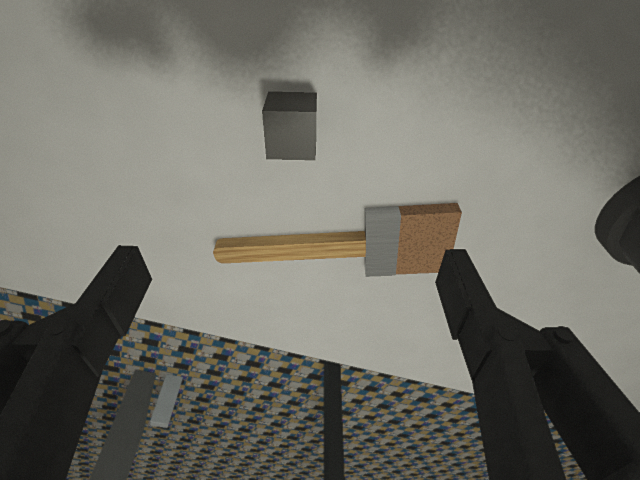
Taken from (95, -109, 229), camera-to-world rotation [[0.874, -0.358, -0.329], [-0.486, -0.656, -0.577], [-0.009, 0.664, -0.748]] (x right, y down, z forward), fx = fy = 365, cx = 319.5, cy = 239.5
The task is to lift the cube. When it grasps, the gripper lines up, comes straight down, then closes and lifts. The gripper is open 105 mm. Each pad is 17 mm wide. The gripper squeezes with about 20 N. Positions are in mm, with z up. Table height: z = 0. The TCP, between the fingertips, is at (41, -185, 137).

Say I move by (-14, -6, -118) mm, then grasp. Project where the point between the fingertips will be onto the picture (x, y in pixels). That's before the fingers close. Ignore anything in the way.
(291, 142)

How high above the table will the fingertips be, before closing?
19 mm

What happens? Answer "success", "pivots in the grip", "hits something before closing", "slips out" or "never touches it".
success
